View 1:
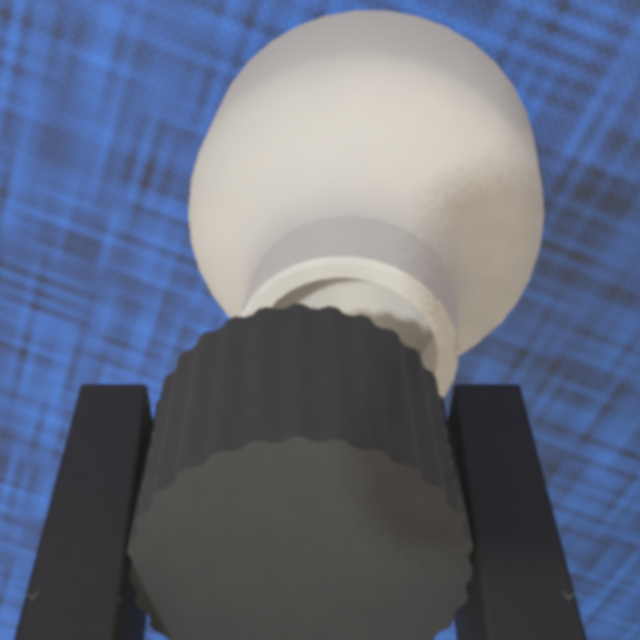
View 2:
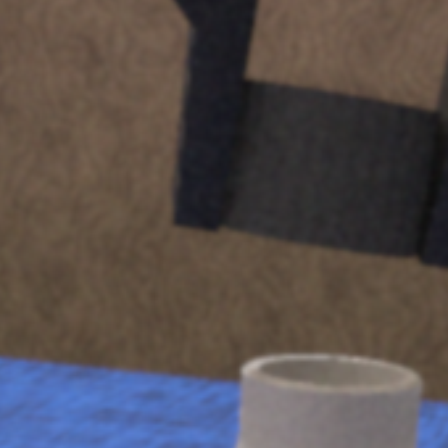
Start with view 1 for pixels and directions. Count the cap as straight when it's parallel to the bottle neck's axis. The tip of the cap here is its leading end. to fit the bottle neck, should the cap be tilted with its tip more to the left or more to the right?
right

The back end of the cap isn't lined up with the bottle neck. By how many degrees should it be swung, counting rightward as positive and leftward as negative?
-6.1°

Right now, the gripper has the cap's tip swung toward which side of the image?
Left

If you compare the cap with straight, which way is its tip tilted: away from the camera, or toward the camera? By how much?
Away from the camera, 3.1 degrees

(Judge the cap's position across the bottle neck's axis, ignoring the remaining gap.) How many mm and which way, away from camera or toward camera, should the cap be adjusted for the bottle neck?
4.0 mm away from the camera.

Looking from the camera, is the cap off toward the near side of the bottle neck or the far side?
Near side

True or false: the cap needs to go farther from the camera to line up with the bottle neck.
True

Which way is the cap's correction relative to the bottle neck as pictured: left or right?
Right
